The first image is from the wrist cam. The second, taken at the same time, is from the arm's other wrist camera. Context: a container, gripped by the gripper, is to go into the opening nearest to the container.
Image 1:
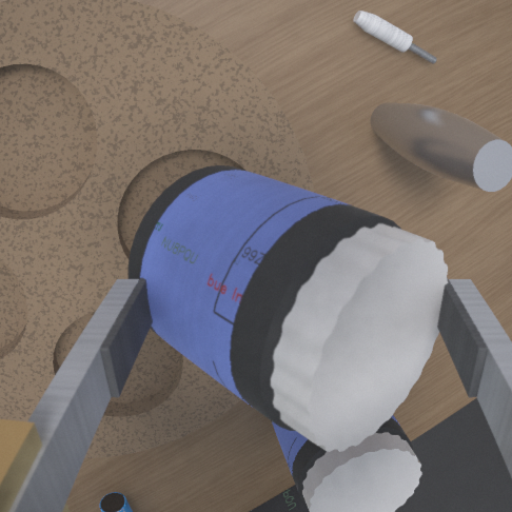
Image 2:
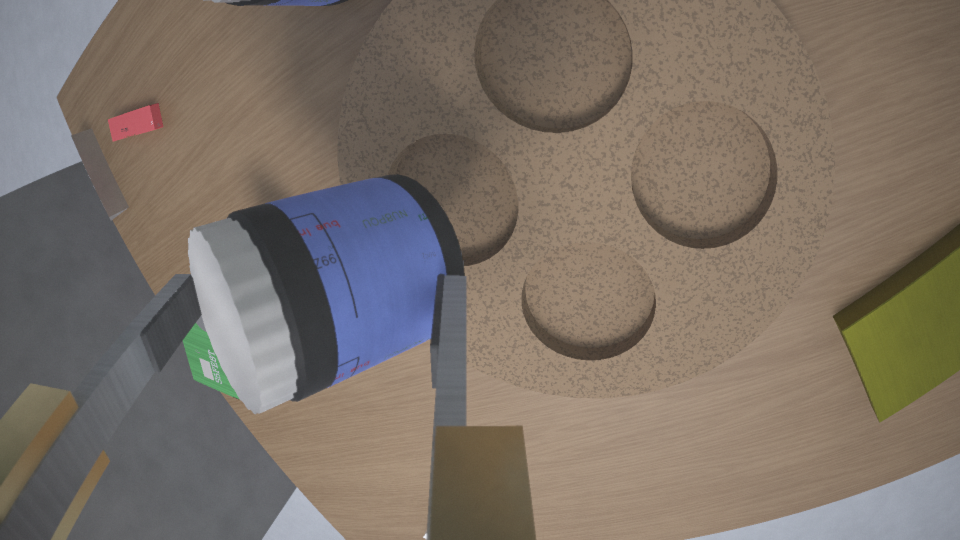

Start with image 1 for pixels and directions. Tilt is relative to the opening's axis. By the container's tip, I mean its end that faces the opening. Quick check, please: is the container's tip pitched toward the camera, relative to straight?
Yes
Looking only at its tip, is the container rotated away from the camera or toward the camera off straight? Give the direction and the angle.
Toward the camera, 9°
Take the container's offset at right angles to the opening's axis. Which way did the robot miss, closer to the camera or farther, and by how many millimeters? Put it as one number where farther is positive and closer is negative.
-5.3 mm
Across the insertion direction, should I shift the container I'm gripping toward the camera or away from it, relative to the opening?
I should shift it away from the camera.
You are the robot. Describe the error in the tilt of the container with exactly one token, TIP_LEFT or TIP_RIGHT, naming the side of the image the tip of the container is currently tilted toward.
TIP_LEFT
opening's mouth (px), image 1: (192, 223)
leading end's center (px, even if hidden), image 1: (205, 254)
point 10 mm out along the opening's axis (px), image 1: (194, 231)
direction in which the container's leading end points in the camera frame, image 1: [-0.71, -0.36, 0.60]
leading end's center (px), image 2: (410, 255)
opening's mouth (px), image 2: (448, 202)
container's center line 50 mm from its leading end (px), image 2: (295, 296)
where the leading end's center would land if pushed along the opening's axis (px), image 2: (448, 213)
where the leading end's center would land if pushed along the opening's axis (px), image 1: (191, 211)
